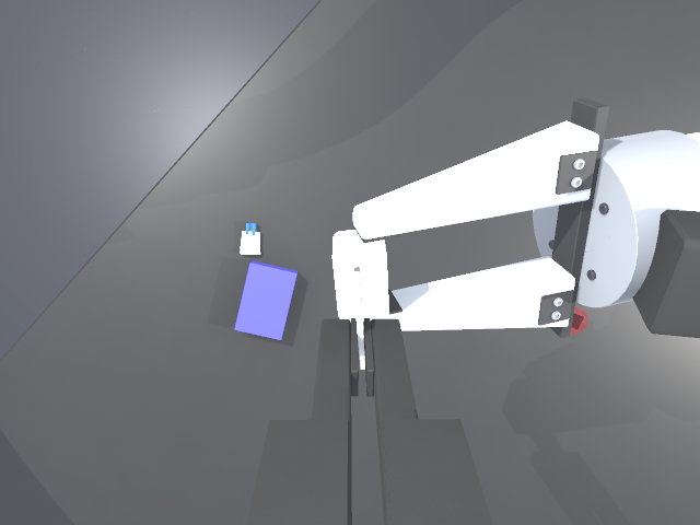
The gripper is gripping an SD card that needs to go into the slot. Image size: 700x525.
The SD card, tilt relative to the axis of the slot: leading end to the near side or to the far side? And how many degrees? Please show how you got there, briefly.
If it were straight, the SD card would be seen about 34° from end-on
It's seen about 34° from end-on
Its rear end leans 34 - 34 = 0°
=> 0 degrees
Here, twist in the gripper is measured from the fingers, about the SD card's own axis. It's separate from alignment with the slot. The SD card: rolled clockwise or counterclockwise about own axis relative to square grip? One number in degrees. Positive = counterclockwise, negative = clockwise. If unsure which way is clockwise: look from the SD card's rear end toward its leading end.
4
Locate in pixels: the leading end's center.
(358, 296)
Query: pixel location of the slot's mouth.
(358, 291)
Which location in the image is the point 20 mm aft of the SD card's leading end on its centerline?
(360, 325)
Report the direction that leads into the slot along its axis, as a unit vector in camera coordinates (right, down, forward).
[-0.01, -0.51, 0.86]
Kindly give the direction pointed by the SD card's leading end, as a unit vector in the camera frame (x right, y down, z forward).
[-0.01, -0.51, 0.86]
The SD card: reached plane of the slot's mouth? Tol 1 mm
No
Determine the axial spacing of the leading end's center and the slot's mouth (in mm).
3.3
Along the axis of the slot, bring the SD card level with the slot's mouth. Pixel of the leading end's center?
(358, 291)
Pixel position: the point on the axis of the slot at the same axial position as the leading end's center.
(358, 296)
